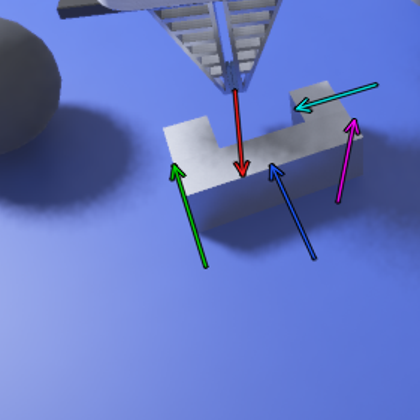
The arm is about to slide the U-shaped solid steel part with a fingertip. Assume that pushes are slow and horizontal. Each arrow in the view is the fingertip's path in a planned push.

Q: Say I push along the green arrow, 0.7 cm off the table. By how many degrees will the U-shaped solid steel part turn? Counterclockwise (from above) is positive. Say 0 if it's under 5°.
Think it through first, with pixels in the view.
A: The push goes from [205, 266] to [174, 165].
In the view, it goes mostly up.
The center of mass is at [267, 157]. Projected to the push's height, it's at [269, 166].
The push's line passes left of the center of mass.
Pushing up, left of the center of mass, turns it clockwise.
Answer: -38
